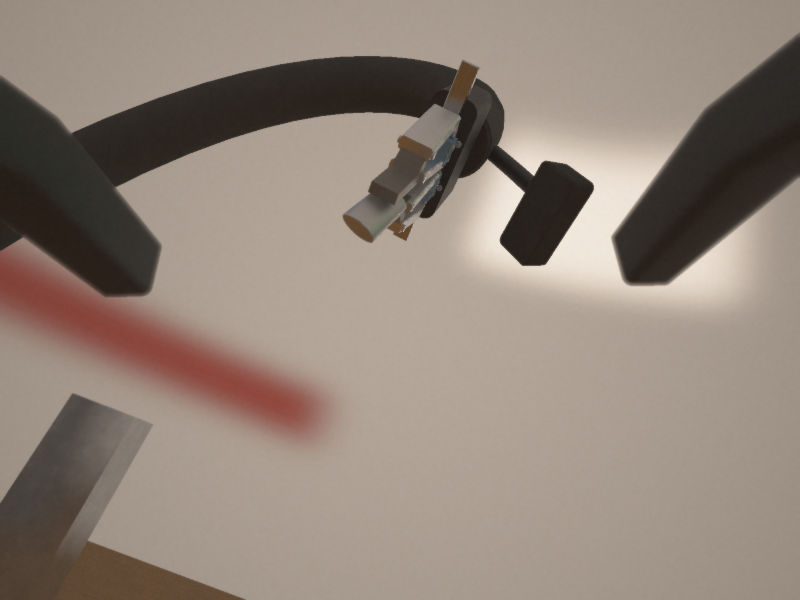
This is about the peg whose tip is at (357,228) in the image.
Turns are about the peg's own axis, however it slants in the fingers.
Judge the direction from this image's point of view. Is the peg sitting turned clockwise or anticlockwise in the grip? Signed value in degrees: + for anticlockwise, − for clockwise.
-18
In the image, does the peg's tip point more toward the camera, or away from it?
toward
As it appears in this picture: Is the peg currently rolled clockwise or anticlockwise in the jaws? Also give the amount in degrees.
clockwise, 18°
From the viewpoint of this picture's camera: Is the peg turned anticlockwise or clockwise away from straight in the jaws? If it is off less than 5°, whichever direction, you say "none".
clockwise
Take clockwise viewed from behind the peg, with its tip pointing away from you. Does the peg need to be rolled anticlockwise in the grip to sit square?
no
